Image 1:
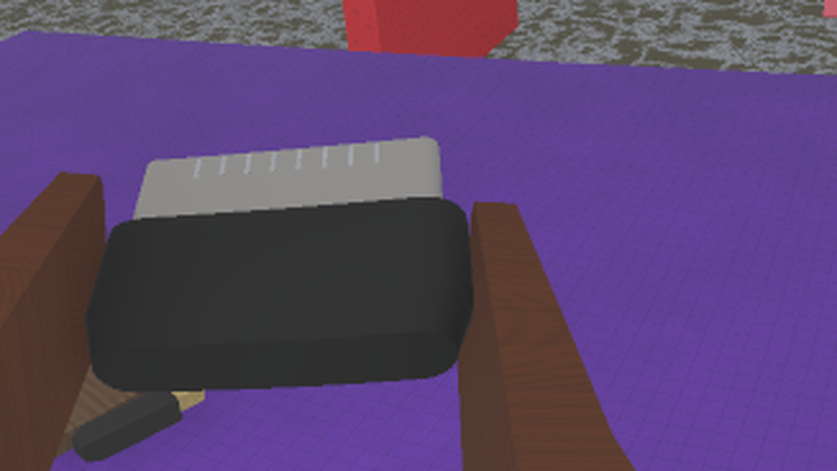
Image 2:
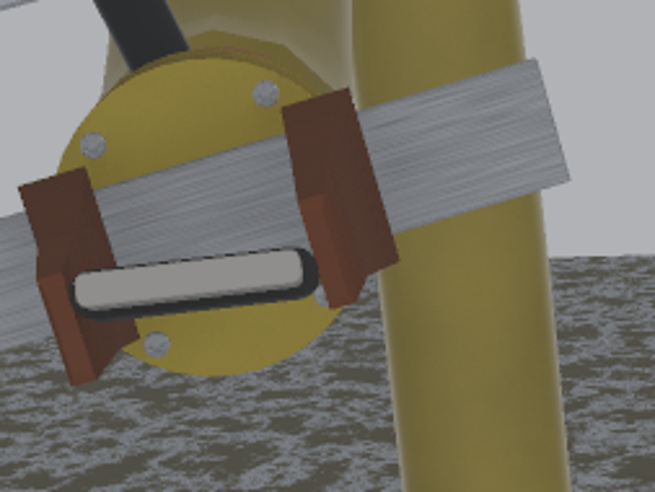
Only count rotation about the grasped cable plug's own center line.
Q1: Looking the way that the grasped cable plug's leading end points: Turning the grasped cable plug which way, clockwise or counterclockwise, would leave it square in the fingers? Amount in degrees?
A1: clockwise, 9.9°
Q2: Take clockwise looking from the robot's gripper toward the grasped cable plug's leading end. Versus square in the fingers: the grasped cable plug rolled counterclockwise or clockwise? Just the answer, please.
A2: counterclockwise
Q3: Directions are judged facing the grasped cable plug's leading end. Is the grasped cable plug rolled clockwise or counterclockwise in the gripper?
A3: clockwise
